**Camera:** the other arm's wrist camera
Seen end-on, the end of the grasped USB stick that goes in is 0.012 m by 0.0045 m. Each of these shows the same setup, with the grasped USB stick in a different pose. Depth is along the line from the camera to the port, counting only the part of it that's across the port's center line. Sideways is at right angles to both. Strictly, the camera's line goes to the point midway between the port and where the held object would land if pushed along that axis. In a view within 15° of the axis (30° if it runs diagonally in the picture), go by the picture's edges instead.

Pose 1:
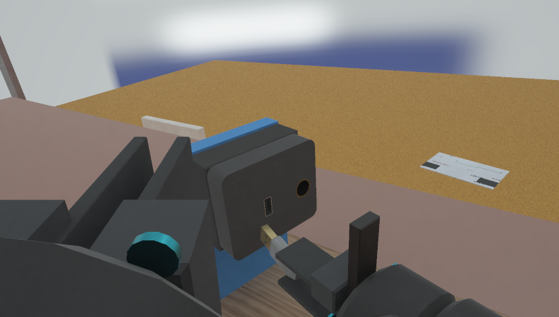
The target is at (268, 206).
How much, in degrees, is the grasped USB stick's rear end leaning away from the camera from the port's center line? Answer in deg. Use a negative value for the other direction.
9
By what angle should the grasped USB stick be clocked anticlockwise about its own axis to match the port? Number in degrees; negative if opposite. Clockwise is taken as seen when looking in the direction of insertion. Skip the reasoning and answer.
1
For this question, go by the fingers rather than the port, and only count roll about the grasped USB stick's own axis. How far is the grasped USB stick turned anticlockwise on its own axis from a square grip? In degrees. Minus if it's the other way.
-1
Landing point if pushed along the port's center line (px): (256, 226)

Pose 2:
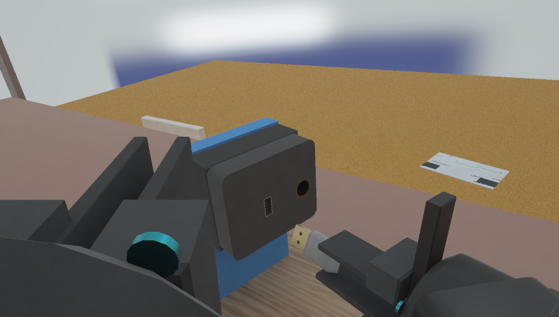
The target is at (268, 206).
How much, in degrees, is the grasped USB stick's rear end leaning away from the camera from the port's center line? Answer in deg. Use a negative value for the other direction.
0
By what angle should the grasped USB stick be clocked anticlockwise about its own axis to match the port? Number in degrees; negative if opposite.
27
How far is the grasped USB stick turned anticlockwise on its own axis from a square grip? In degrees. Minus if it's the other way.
-20
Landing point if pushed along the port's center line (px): (265, 213)

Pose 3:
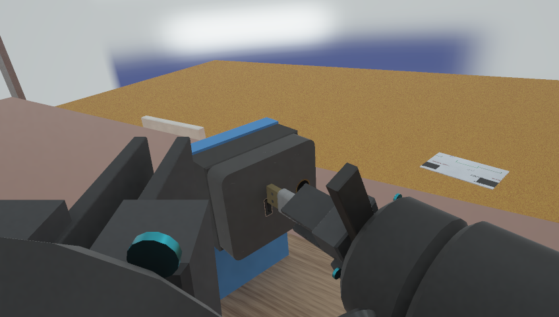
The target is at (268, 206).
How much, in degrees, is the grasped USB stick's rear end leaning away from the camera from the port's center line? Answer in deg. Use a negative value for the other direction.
0
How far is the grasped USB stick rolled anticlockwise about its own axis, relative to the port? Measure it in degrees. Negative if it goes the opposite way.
-2
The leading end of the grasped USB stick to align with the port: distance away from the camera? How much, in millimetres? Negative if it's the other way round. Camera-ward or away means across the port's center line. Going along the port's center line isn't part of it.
8.6
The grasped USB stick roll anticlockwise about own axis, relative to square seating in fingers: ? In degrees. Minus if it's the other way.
-26
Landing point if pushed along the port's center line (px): (266, 191)

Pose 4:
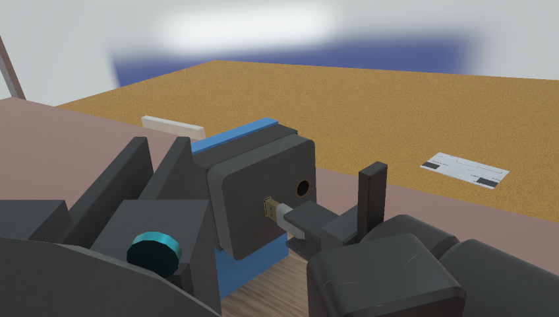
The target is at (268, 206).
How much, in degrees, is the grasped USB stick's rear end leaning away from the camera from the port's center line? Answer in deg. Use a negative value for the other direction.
0
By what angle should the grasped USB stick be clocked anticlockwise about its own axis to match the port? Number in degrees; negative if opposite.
0
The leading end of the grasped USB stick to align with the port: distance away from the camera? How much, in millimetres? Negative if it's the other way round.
0.0
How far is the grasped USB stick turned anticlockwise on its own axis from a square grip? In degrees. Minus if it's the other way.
0
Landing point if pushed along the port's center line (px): (268, 206)
